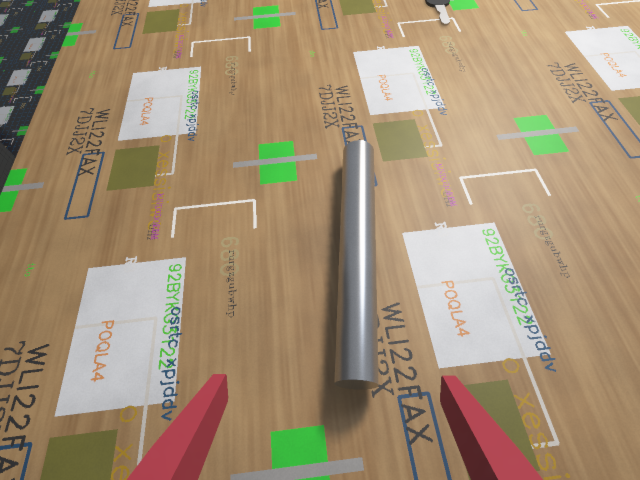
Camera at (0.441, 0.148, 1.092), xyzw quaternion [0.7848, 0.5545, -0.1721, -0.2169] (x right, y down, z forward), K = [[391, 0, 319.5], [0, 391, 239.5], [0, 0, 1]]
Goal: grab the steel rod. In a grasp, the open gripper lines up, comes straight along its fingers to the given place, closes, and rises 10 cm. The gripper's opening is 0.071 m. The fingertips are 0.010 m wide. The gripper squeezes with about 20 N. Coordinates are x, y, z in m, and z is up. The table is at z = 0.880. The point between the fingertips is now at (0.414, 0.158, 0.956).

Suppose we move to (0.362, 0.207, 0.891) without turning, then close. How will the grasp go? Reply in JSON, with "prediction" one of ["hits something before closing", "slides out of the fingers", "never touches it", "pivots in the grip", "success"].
{"prediction": "success"}

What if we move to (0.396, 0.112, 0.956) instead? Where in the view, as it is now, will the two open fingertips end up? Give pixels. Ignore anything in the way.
(86, 380) and (293, 381)

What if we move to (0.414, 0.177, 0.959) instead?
(280, 364) and (494, 365)

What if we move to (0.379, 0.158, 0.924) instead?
(227, 324) and (385, 324)
